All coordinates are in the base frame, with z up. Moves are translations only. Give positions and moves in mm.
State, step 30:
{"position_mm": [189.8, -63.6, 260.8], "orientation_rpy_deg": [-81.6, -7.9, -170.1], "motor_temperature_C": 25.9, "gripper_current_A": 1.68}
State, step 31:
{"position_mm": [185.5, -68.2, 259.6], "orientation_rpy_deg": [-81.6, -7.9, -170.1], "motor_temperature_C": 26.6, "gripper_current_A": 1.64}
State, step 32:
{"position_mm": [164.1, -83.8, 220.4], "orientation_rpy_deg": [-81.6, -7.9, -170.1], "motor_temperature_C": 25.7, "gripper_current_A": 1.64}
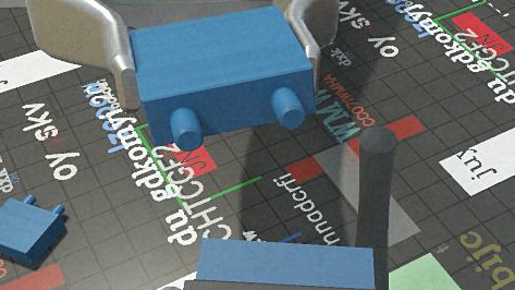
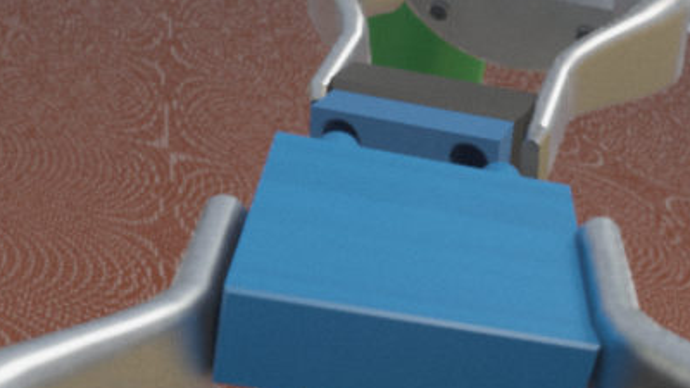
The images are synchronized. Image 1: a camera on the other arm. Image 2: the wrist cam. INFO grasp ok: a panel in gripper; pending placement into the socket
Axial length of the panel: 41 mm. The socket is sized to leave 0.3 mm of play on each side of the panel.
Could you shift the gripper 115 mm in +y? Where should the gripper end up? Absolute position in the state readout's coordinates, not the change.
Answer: [164.1, 31.2, 220.4]
